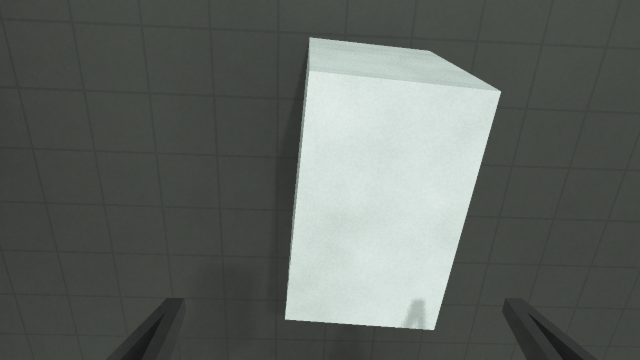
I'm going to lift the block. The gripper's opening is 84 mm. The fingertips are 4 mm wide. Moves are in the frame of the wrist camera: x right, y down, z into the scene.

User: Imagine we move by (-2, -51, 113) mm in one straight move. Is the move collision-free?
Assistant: No.
